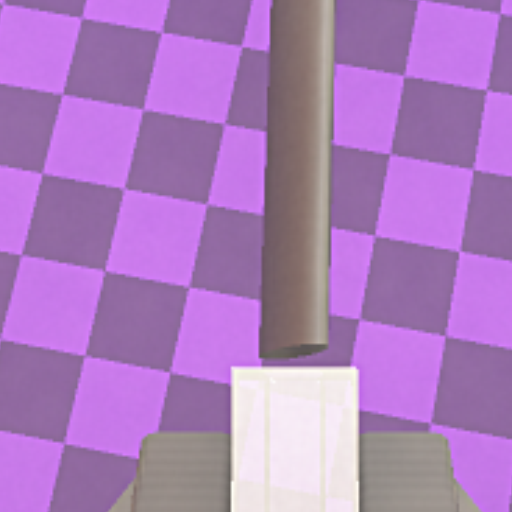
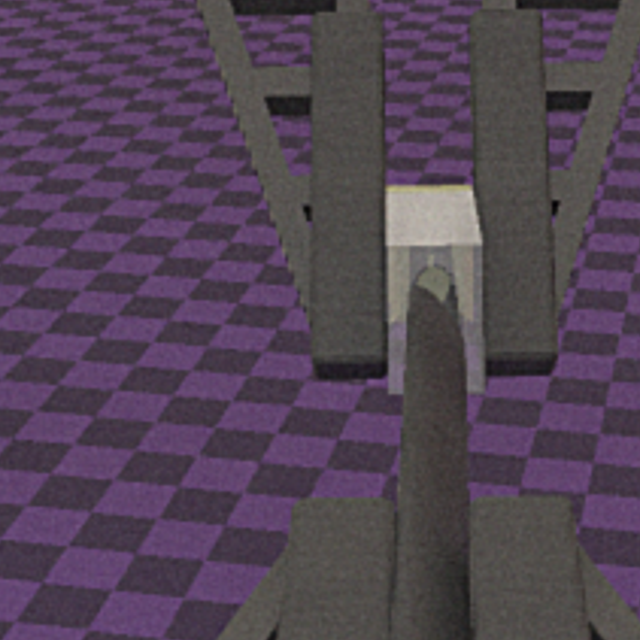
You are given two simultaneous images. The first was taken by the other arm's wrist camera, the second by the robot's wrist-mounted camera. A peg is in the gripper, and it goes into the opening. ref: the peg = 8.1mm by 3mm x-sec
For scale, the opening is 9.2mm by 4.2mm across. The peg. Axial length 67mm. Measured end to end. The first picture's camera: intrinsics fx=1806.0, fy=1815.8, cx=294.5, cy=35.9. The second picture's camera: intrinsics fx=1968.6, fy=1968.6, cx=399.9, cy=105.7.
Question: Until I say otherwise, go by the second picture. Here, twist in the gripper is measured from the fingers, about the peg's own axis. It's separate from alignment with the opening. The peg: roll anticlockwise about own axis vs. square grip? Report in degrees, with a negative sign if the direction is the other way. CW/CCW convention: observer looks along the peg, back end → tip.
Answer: 31
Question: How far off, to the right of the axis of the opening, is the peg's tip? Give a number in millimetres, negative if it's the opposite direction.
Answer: 0
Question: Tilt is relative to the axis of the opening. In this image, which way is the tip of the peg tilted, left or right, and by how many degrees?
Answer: Right, 2 degrees
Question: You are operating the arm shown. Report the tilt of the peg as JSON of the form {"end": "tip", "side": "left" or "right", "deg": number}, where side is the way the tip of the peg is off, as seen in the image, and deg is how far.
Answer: {"end": "tip", "side": "right", "deg": 2}
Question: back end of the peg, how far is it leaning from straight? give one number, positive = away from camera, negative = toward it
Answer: +6°
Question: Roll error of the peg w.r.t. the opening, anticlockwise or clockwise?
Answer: anticlockwise
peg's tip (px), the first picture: [292, 352]
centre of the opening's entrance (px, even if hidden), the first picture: [294, 374]
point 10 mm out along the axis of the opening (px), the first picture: [294, 231]
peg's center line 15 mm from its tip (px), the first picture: [298, 145]
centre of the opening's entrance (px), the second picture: [435, 319]
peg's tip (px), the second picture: [437, 323]
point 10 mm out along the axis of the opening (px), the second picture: [437, 354]
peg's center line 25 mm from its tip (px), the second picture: [435, 453]
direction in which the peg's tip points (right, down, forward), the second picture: [0.02, -0.28, 0.96]
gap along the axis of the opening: 2 mm
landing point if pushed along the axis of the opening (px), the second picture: [436, 318]
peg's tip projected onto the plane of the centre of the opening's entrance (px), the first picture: [292, 374]
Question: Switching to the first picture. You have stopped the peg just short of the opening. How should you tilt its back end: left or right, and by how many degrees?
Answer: Left, 2°
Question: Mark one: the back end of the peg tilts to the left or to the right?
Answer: right
